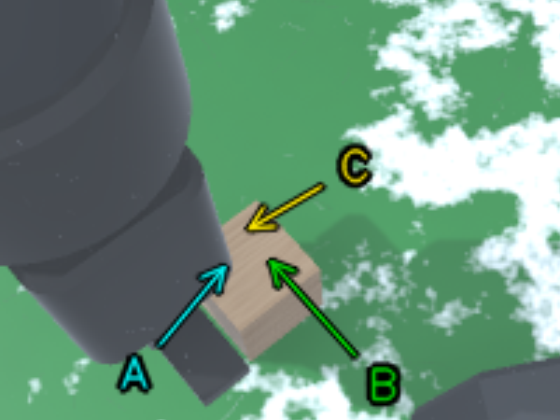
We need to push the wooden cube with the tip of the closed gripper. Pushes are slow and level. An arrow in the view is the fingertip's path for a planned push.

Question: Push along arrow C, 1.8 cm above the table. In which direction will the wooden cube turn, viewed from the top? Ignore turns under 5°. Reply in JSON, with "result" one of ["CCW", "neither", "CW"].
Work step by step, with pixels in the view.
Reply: The push goes from [321, 186] to [250, 228].
In the view, it goes mostly left.
The center of mass is at [253, 282].
The push's line passes above the center of mass.
Pushing left, above the center of mass, turns it counterclockwise.
Answer: {"result": "CCW"}
